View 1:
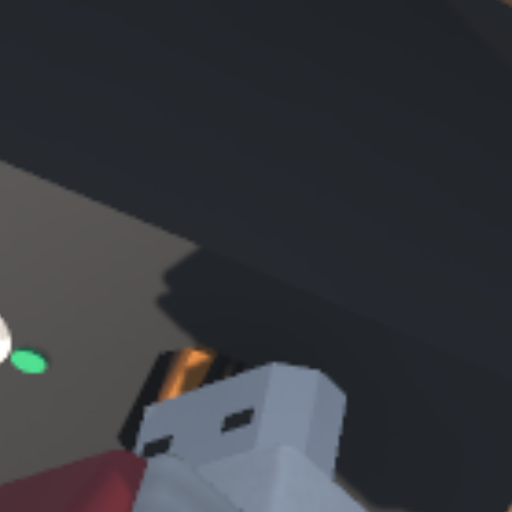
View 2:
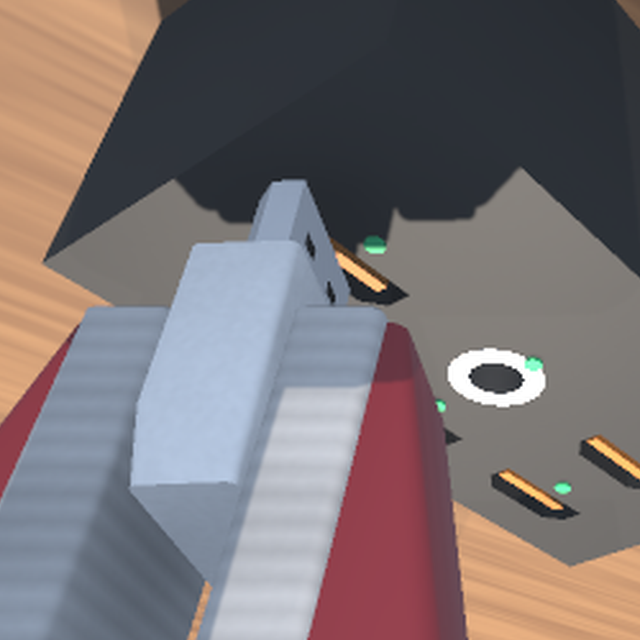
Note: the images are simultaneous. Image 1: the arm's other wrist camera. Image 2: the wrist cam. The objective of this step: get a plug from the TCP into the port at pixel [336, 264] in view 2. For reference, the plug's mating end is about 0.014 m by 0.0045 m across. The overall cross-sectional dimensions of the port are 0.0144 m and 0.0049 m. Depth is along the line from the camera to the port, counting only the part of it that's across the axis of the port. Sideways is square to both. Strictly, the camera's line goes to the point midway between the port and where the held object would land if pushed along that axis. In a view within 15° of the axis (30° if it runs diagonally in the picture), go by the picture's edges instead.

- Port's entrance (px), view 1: (175, 411)
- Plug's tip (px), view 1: (233, 403)
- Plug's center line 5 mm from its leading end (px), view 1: (219, 464)
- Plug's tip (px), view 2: (304, 237)
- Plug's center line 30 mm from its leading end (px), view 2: (225, 534)
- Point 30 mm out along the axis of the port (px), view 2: (260, 549)
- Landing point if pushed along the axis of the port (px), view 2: (309, 220)
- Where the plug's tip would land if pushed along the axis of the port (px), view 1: (240, 379)

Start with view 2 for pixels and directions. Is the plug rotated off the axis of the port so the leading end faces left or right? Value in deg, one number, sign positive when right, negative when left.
-1

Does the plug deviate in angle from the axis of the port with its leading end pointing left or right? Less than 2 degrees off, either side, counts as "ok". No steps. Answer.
ok

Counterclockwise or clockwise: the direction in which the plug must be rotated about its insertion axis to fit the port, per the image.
counterclockwise

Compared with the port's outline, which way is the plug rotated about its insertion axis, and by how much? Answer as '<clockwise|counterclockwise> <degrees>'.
clockwise 33

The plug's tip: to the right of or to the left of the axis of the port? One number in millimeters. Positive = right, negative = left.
-3.3

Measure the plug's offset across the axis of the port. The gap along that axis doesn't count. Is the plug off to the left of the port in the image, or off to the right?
It's off to the left.

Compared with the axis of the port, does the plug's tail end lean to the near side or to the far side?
Near side

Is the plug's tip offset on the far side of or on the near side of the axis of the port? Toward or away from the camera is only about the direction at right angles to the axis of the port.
Near side

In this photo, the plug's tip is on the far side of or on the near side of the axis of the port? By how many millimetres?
Near side, 5.0 mm

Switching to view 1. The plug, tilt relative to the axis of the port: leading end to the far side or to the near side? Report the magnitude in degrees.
0 degrees
